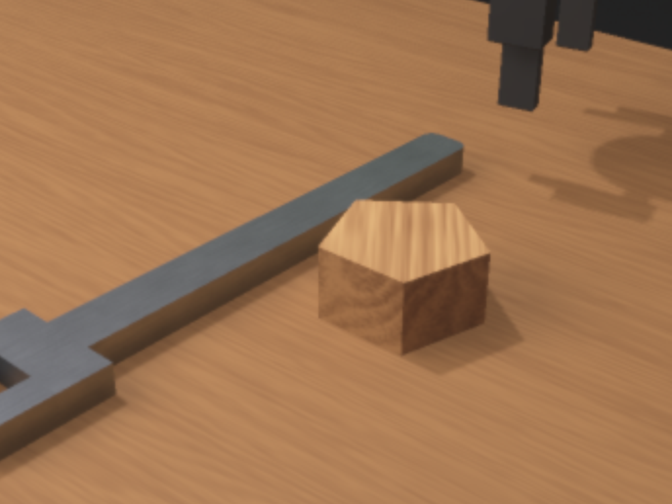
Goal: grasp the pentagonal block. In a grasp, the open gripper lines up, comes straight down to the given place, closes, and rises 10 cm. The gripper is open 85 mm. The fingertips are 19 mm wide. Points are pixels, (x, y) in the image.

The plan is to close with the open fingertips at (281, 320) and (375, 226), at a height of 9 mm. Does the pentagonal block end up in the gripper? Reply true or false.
true
